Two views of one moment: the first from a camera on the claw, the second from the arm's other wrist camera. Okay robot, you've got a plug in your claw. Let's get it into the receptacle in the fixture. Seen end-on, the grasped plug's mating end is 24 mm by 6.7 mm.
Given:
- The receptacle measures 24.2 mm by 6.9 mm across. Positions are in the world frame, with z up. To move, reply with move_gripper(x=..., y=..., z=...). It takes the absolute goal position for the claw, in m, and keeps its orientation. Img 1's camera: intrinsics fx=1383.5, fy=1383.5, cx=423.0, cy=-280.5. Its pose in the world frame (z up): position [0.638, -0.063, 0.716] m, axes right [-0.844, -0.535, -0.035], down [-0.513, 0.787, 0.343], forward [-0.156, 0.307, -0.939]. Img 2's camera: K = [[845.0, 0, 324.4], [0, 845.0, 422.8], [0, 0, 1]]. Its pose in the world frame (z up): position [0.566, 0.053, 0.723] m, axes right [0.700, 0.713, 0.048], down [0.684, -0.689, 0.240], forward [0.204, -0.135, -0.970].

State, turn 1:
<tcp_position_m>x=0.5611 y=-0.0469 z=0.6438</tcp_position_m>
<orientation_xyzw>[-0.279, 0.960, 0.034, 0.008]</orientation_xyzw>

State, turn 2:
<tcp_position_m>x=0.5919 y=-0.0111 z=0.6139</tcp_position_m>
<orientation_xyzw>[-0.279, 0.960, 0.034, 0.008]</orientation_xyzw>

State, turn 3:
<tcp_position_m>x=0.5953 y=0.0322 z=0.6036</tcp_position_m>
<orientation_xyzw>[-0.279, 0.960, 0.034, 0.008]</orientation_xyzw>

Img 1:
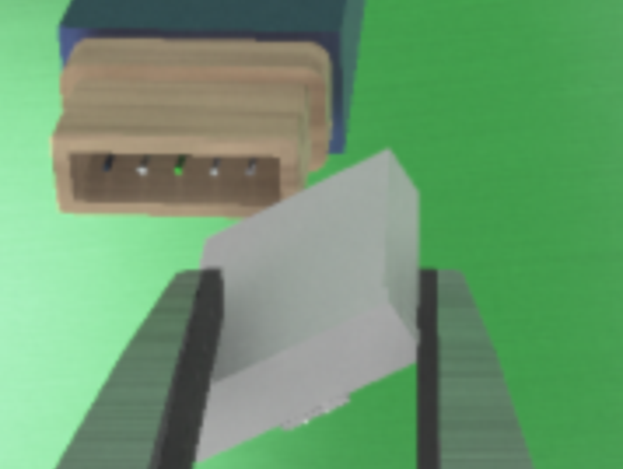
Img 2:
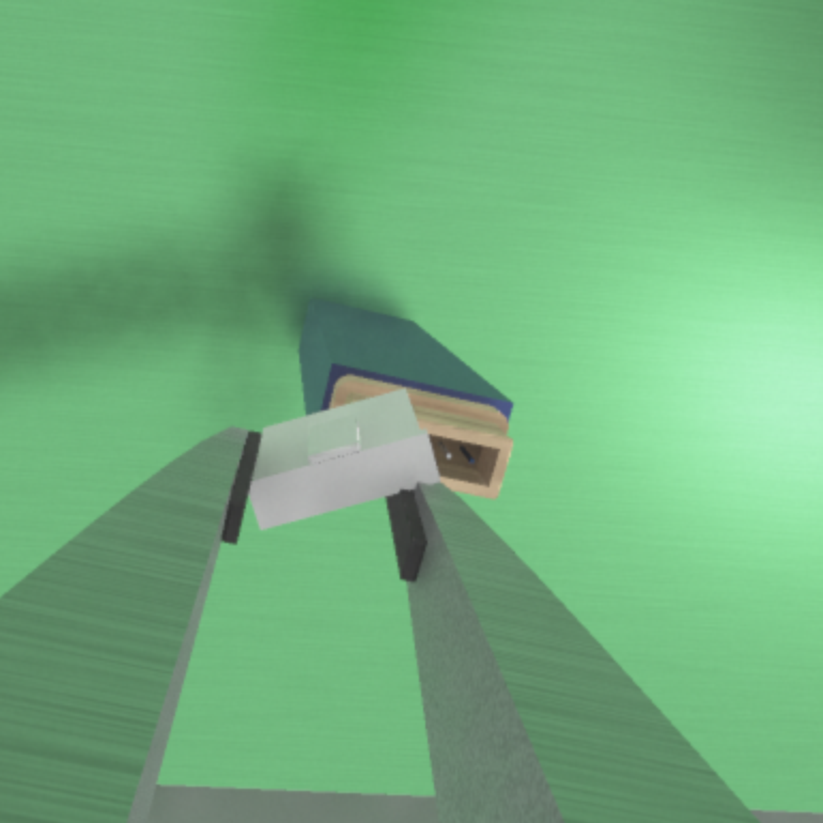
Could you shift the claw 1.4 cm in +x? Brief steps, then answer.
Now at x=0.5953 y=0.0322 z=0.6036
Move by x=0.0140 y=0.0000 z=0.0000
x: 0.5953 + 0.0140 = 0.6093
y: 0.0322 + 0.0000 = 0.0322
z: 0.6036 + 0.0000 = 0.6036
Answer: move_gripper(x=0.6093, y=0.0322, z=0.6036)

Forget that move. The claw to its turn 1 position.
move_gripper(x=0.5611, y=-0.0469, z=0.6438)

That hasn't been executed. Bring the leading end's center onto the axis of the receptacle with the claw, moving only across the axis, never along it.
move_gripper(x=0.6099, y=0.0390, z=0.6036)
